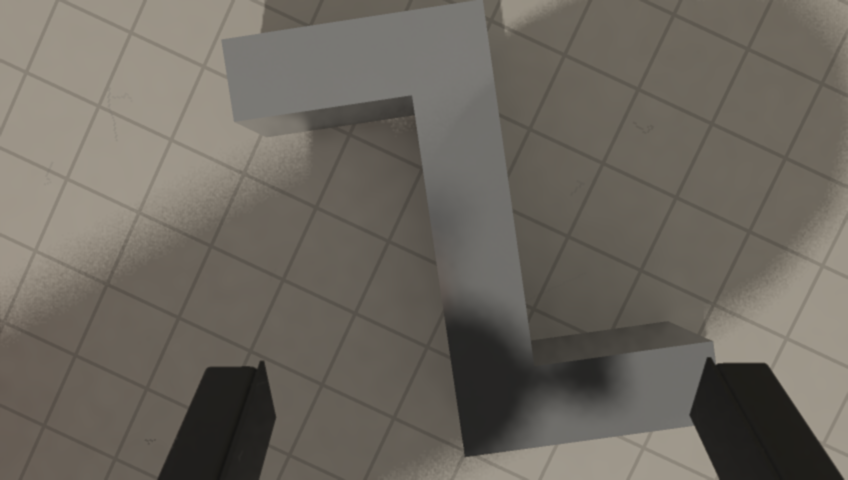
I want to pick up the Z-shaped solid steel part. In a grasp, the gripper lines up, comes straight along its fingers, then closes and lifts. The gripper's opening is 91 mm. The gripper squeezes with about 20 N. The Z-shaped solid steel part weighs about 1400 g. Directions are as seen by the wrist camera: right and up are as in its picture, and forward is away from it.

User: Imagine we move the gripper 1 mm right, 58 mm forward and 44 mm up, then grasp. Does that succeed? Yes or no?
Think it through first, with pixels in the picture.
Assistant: Open fingertips: [321, 201] and [617, 198]
Their height above the table: 17 mm
Way in: clear.
The fingers overlap it by 24 mm from their tips.
Width at the pads: 26 mm
Once gripped, the pads press on it about 5° from head-on.
Weight: about 1400 g
Center of mass: [470, 230]
The pads can hold that.
Answer: Yes

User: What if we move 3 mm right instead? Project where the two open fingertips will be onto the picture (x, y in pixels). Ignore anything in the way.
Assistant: [284, 389] and [712, 387]

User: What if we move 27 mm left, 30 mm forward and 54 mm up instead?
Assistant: [196, 156] and [540, 151]

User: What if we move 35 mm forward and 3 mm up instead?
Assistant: [303, 348] and [638, 345]

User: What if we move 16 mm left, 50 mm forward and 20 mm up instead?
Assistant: [258, 280] and [565, 277]
